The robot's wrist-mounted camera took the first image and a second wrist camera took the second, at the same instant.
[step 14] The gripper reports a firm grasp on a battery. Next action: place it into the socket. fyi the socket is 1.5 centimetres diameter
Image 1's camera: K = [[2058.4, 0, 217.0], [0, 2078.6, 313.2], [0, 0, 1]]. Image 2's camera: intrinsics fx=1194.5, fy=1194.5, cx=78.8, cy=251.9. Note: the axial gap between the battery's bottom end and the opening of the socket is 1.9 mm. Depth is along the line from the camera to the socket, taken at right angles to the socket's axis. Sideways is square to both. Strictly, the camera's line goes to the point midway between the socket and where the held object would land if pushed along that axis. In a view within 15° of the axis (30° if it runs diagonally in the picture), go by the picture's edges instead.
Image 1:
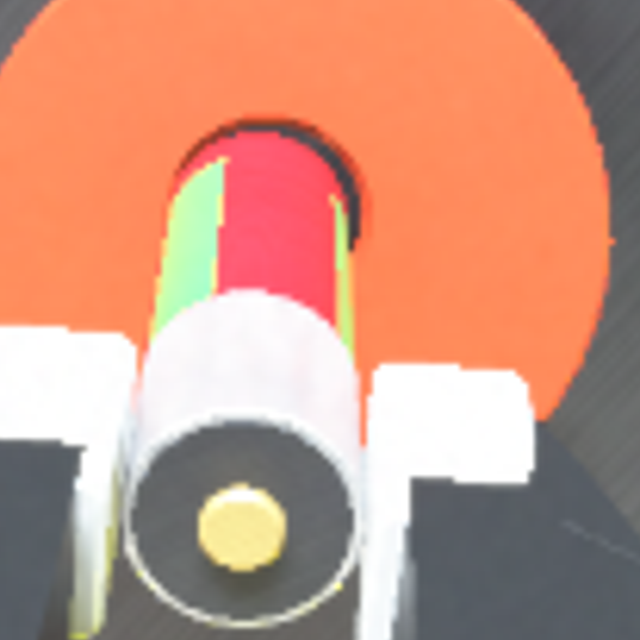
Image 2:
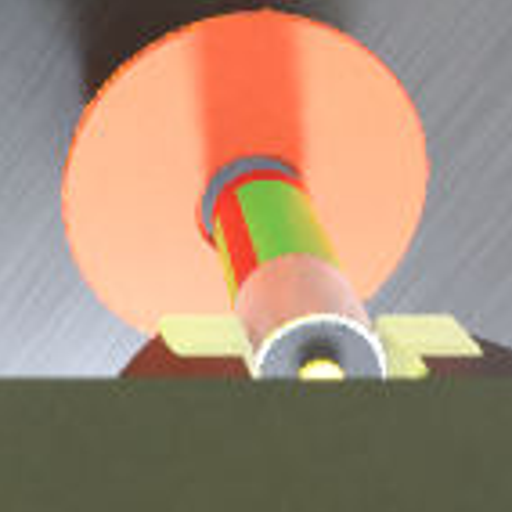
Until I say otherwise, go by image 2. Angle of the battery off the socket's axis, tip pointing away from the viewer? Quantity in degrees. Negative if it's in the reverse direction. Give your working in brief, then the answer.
If it were straight, the battery would be seen about 27° from end-on
It's seen about 21° from end-on
Its tail end leans 27 - 21 = 6° toward the viewer, so its tip points away from the viewer
So: 6

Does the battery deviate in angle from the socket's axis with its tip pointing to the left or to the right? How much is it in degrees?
2 degrees right

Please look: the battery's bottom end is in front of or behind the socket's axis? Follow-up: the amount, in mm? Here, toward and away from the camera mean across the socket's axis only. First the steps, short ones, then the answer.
Image 2: tip at (261, 216), socket at (253, 207)
Image 1: tip at (257, 218), socket at (268, 218)
Let g be the gap along the axis, d the offset away from image 2's camera, and s the offset to the right in image 2
s ≈ 0.5 mm
In image 2 it looks 1.6 mm out along the axis: 0.45 g + 0.89 d = 1.6
In image 1 it looks 0.3 mm out along the axis: 0.28 g - 0.73 d + 0.63 s = 0.3
Solving: g = 2.0 mm, d = 0.8 mm
So: 0.8 mm behind
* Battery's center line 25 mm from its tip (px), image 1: (251, 346)
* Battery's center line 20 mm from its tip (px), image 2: (280, 269)
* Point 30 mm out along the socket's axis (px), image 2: (302, 308)
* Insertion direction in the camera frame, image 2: [-0.07, -0.44, 0.89]
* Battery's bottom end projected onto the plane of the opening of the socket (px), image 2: (258, 210)
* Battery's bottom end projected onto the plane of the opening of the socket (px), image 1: (259, 212)

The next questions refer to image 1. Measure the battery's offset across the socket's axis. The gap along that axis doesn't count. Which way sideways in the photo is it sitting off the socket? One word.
left

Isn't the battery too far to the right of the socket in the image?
No
